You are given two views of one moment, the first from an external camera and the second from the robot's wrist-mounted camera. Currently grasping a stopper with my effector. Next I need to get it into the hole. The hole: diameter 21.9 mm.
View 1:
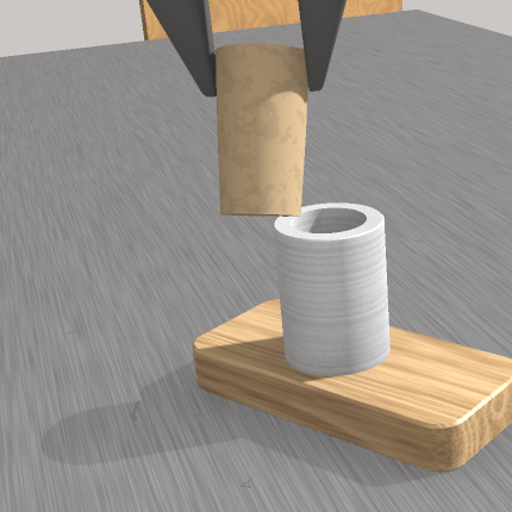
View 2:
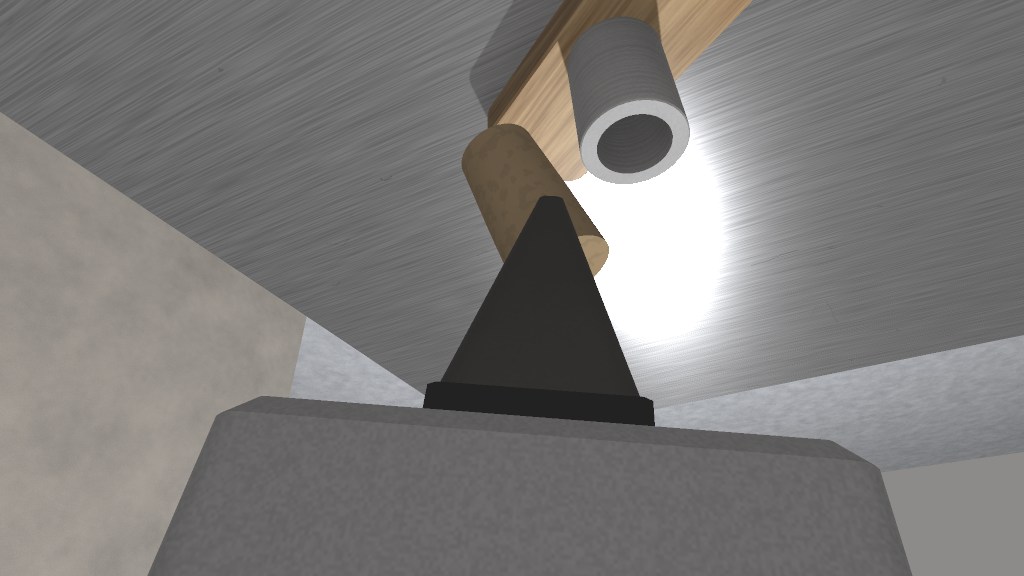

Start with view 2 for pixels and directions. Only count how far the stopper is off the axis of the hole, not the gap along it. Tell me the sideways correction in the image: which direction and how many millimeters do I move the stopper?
Right, 37.0 mm
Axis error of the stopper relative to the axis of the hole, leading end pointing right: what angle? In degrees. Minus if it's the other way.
-20
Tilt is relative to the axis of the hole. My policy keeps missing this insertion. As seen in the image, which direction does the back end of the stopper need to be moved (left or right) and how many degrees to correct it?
Left, 20 degrees
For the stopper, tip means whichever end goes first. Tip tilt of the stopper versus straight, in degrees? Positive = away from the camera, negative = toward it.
-6°
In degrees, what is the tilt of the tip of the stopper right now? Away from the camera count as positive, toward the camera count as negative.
-6°
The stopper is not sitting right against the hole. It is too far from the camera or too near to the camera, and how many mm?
Too near to the camera, by 18.6 mm.
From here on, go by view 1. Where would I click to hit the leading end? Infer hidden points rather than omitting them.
(260,215)
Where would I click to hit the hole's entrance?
(328,220)
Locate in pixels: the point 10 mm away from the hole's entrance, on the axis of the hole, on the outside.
(326,186)
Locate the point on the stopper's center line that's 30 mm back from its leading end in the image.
(262,90)
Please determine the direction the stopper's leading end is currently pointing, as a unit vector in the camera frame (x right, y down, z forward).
[-0.02, 1.00, 0.07]
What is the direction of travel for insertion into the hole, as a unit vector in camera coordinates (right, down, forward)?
[0.06, 0.91, 0.41]
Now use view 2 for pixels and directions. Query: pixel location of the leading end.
(497,155)
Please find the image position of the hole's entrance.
(634,145)
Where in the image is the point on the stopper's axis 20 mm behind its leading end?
(528,210)
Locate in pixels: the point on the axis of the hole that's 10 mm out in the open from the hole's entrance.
(640,169)
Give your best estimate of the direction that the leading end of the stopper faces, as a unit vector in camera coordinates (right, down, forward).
[-0.39, -0.77, 0.50]
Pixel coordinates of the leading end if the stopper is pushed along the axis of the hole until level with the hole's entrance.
(496,116)
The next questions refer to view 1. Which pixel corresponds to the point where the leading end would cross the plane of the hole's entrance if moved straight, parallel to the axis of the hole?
(266,274)
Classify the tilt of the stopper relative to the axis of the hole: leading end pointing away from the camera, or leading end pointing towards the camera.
towards
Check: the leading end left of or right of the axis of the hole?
left
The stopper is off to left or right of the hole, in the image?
Left
